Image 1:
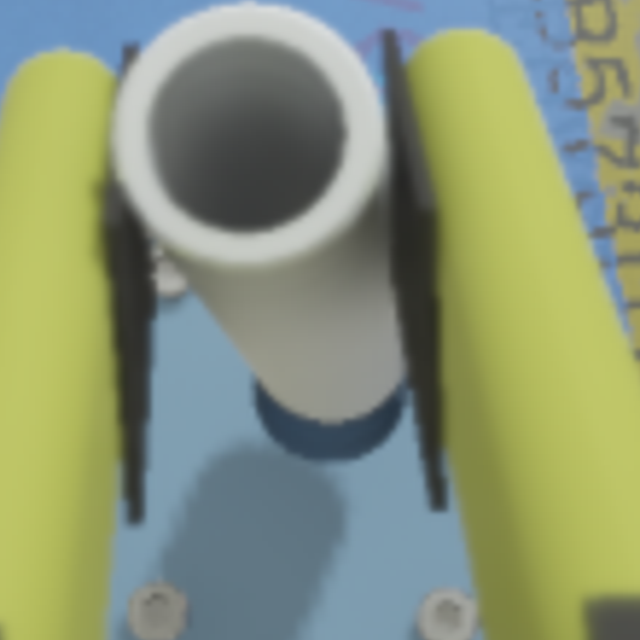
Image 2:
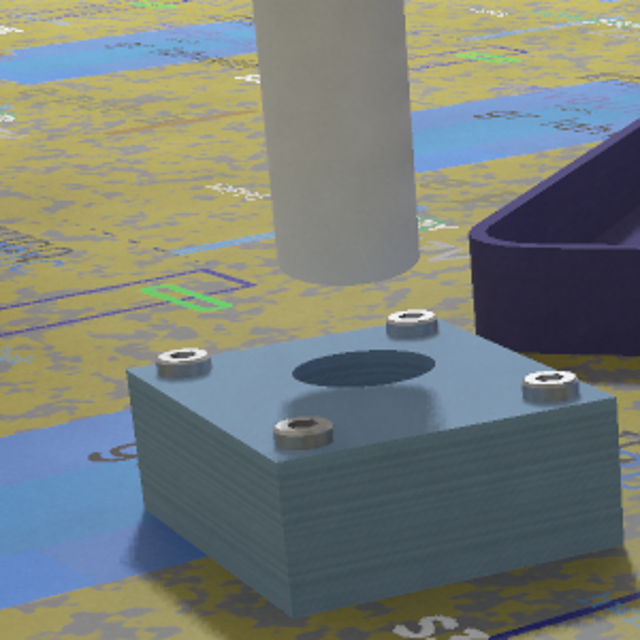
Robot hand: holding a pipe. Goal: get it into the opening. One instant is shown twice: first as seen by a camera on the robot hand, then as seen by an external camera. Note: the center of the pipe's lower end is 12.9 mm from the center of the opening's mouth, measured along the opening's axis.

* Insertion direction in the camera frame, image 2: [0.05, 0.91, 0.42]
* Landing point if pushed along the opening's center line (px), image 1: (329, 373)
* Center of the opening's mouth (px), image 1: (329, 386)
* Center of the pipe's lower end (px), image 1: (330, 340)
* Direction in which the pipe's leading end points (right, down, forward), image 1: [0.11, 0.26, 0.96]
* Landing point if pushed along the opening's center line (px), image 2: (359, 366)
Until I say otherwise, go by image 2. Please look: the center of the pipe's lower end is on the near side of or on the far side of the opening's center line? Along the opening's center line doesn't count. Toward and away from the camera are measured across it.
Far side
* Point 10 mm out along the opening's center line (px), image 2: (356, 284)
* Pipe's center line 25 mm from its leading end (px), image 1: (316, 307)
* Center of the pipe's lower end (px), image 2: (348, 257)
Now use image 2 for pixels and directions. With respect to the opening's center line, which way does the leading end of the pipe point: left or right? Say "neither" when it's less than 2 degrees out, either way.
neither
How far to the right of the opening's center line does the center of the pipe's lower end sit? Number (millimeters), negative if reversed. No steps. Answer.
-1
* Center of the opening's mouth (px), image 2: (363, 368)
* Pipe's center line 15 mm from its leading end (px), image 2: (338, 132)
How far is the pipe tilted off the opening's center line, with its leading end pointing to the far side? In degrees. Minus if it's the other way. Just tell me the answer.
10
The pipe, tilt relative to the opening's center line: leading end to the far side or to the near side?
Far side
